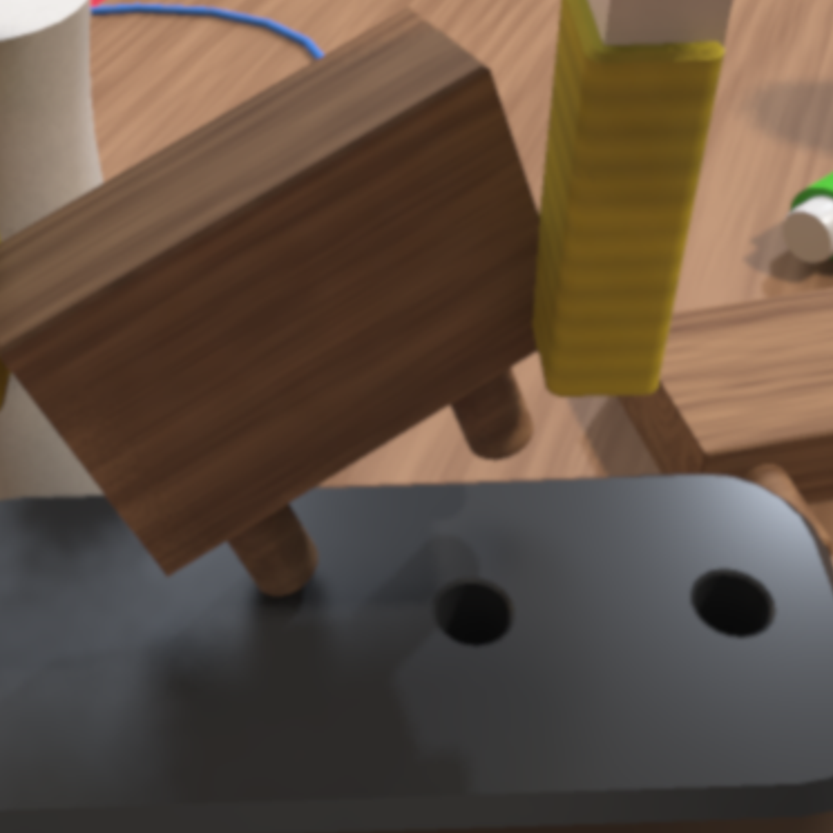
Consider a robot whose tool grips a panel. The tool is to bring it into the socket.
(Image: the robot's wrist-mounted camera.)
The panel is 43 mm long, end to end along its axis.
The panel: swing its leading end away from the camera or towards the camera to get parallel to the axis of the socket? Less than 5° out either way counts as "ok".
ok

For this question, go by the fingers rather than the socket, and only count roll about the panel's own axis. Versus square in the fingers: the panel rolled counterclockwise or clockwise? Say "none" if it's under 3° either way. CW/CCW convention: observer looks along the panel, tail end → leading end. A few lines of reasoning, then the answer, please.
Across its leading end, its midline runs from (258, 586) to (529, 419)
Square in the fingers, that would run from (248, 539) to (550, 463)
So it's rolled about 23° counterclockwise
So: counterclockwise

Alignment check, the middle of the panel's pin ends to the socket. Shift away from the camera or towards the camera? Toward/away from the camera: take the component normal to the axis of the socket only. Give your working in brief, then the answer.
Leading end at (395, 502), socket at (602, 607)
Gap along the axis ≈ 4.7 mm
Pushed straight in, it lands at (395, 532)
Its miss has a component of 48.3 px away from the camera
Scale that way ≈ 8.37 px/mm
Offset = 48.3 / 8.37 = 5.8 mm
So: towards

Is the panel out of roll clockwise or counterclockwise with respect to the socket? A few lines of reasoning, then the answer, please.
Across its leading end, its midline runs from (258, 586) to (529, 419)
Matched to the socket, that would run from (248, 539) to (550, 463)
So it's rolled about 23° counterclockwise
So: counterclockwise

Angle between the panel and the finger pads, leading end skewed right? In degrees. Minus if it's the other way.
19

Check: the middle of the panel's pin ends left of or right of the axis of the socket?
left

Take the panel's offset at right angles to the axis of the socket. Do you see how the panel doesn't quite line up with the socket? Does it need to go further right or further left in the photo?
It needs to go further right.
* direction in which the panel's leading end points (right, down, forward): [0.35, 0.69, 0.63]
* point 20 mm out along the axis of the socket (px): (629, 467)
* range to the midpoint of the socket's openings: 12.9 cm
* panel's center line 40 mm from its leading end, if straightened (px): (399, 170)
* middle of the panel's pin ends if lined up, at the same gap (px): (608, 577)
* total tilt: 19°
